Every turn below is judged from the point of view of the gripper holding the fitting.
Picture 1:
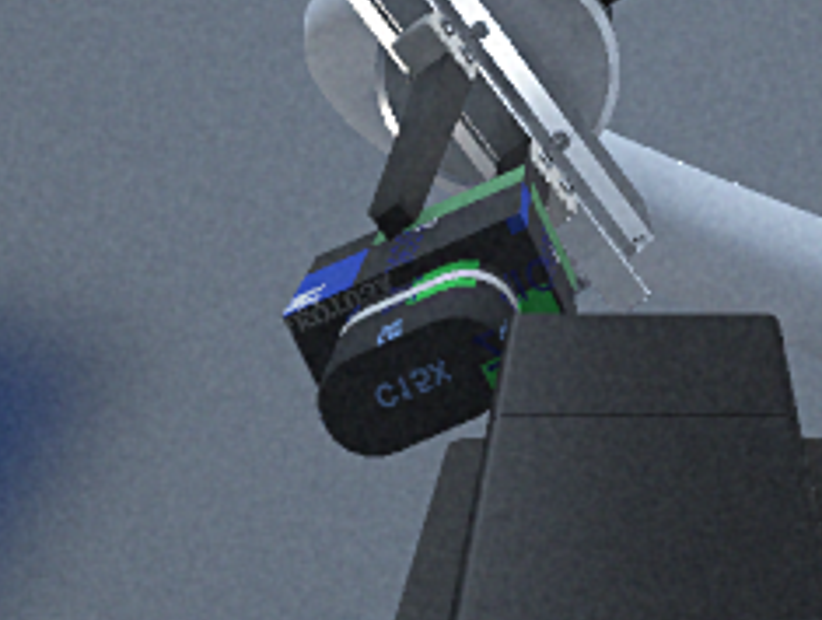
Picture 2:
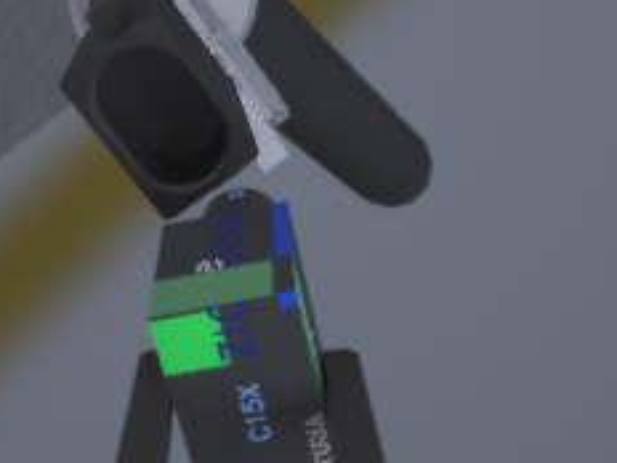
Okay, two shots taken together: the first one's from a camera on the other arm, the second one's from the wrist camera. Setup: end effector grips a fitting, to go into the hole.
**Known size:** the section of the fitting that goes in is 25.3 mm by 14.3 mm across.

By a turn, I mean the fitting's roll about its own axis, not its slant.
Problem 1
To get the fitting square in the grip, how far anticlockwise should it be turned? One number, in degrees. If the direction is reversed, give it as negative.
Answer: -12
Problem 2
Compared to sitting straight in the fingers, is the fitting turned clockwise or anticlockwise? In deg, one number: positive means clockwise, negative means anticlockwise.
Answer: -12
